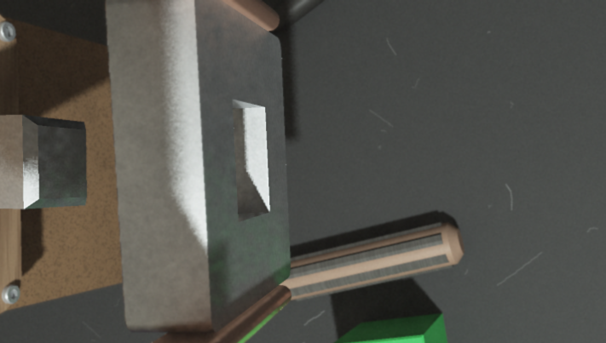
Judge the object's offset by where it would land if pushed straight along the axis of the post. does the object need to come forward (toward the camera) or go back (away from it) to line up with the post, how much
forward, 4 mm
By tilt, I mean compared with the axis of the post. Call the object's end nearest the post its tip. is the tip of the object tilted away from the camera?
no
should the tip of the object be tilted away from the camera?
yes
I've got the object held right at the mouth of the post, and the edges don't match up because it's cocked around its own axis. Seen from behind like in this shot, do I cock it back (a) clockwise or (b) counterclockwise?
a
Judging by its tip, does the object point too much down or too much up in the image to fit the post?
down
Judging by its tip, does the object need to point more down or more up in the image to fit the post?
up
